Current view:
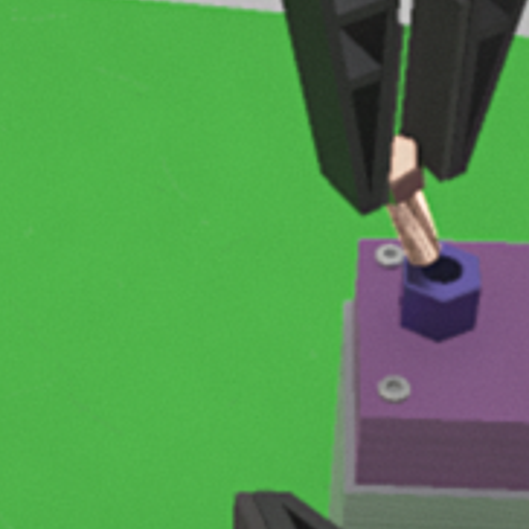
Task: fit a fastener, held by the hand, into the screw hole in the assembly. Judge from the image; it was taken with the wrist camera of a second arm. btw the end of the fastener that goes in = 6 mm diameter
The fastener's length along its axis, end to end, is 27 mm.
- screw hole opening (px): (442, 269)
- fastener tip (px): (423, 251)
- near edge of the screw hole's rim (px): (440, 284)
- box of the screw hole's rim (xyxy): [421, 254, 463, 284]
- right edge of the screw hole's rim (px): (463, 271)
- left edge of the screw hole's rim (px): (421, 266)
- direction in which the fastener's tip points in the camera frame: [0.33, 0.48, 0.81]
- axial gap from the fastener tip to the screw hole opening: 2 mm
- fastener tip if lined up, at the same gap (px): (443, 261)
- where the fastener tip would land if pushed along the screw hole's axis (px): (422, 259)
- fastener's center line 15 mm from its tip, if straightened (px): (431, 184)
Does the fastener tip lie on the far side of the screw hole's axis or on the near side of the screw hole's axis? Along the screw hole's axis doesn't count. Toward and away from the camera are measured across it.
far side
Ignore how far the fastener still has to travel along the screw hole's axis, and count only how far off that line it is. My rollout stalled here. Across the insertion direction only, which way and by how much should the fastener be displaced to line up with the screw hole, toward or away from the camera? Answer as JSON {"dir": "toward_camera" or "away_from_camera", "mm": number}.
{"dir": "toward_camera", "mm": 2}
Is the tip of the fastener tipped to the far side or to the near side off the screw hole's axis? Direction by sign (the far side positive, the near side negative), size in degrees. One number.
+15.5
